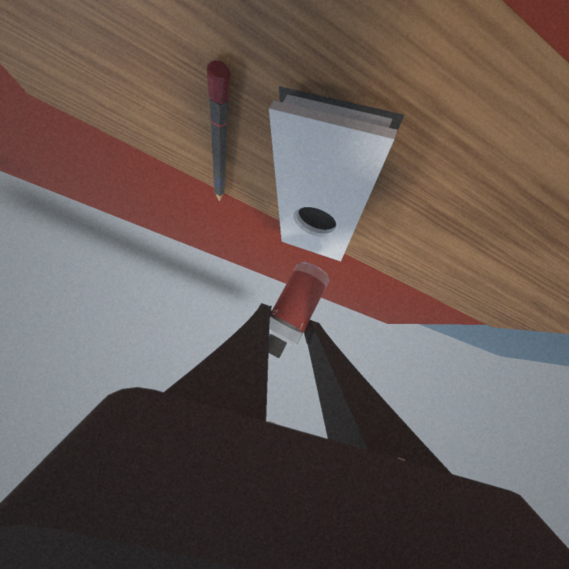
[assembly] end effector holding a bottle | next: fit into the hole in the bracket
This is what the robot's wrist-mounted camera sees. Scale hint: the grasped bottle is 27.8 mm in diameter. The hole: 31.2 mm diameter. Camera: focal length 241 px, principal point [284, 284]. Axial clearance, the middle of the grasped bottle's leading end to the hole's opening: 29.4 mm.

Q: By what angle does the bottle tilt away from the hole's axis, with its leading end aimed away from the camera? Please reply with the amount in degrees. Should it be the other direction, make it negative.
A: -2
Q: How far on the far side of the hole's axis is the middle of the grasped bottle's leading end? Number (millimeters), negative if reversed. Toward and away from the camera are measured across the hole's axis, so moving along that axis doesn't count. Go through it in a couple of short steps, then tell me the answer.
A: Leading end at [313, 271], hole at [315, 223]
Gap along the axis ≈ 29.4 mm
Pushed straight in, it lands at [326, 239]
Its miss has a component of 11.5 px farther from the camera
Scale that way ≈ 0.69 px/mm
Offset = 11.5 / 0.69 = 16.7 mm
So: 16.7
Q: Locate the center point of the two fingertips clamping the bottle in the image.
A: [287, 318]
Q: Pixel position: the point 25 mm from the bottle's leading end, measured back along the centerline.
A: [299, 298]
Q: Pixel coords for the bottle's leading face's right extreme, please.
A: [327, 278]
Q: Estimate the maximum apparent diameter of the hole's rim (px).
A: 42
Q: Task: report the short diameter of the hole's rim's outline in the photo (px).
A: 24
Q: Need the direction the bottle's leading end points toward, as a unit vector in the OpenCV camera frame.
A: [0.47, -0.85, 0.24]
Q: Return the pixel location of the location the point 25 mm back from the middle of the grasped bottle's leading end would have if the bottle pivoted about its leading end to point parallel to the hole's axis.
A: [302, 300]
